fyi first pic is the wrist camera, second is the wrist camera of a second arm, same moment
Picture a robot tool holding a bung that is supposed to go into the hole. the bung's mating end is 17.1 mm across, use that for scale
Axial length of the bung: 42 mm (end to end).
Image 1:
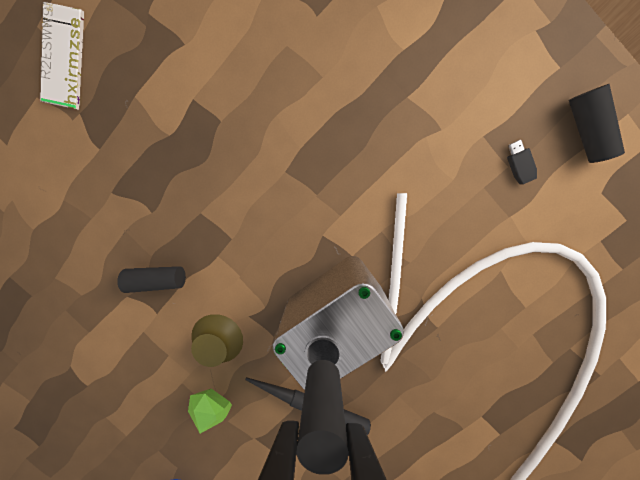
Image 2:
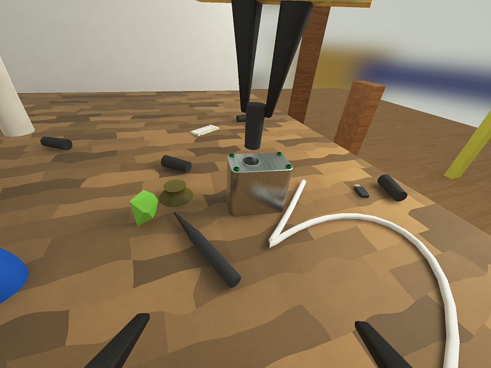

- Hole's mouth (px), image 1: (323,354)
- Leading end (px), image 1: (323,374)
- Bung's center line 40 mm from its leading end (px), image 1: (322,447)
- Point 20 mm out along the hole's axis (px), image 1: (322,378)
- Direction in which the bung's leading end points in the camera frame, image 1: [0.06, -0.18, 0.98]
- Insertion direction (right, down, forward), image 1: [0.06, -0.18, 0.98]
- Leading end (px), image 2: (252,146)
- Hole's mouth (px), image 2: (250,160)
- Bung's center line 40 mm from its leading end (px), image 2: (256,106)
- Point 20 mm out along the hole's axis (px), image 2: (252,143)
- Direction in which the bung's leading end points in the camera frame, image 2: [-0.06, 0.82, 0.56]
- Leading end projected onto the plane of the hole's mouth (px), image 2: (250,160)
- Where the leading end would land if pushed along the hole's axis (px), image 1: (323,354)
